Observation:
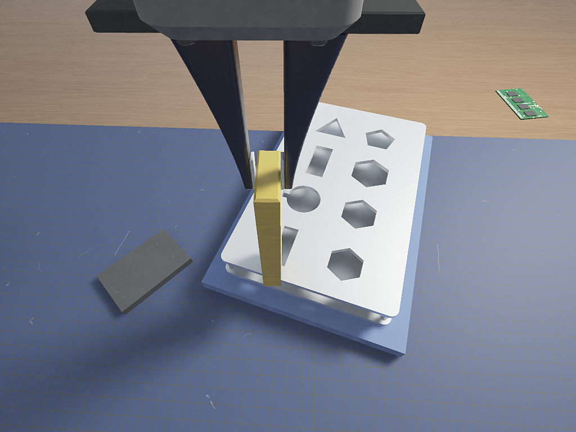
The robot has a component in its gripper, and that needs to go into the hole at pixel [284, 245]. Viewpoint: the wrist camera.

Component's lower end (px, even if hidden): (273, 264)
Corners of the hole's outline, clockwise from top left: (284, 225), (298, 229), (284, 266), (269, 261)
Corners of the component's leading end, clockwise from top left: (267, 245), (280, 245), (279, 285), (265, 285)
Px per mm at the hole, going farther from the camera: 1.1
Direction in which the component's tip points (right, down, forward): [-0.01, 0.59, 0.80]
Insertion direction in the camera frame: [0.01, 0.57, 0.82]
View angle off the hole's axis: 29°
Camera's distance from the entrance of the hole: 24.2 cm
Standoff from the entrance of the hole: 8 mm
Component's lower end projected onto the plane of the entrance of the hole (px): (273, 269)
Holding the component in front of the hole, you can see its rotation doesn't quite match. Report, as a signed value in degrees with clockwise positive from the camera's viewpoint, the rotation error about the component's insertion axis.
-20 degrees
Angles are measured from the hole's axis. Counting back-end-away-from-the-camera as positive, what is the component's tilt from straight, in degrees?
2 degrees
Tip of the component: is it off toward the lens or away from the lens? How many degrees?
Toward the lens, 2°
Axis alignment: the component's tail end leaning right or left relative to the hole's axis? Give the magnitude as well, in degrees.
Right, 1°
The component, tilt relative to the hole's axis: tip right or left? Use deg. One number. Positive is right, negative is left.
-1
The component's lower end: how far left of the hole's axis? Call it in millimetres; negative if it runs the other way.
10
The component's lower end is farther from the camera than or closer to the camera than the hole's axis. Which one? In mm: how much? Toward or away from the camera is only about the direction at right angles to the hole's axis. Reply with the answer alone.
Closer, 20 mm
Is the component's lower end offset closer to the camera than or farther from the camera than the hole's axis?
Closer
